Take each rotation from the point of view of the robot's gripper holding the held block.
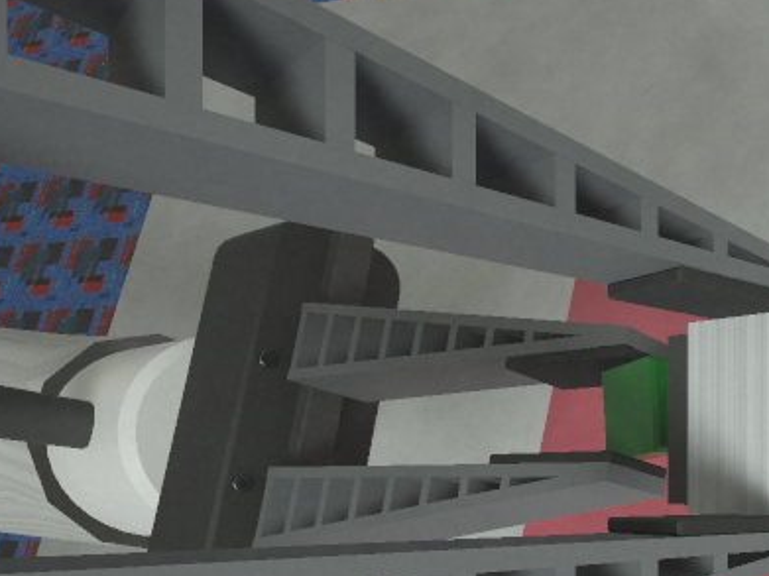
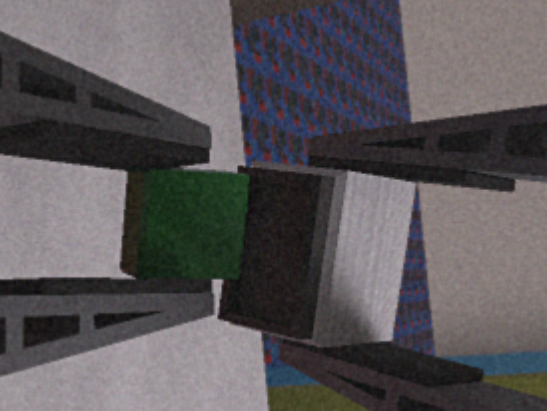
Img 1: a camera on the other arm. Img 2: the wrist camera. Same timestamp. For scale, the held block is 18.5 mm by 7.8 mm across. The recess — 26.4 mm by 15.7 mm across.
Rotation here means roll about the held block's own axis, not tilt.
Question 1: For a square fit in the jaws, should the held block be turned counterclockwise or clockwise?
counterclockwise
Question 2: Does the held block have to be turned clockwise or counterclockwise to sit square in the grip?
counterclockwise
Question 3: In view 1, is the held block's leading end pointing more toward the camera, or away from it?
toward
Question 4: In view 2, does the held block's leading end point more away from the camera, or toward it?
away
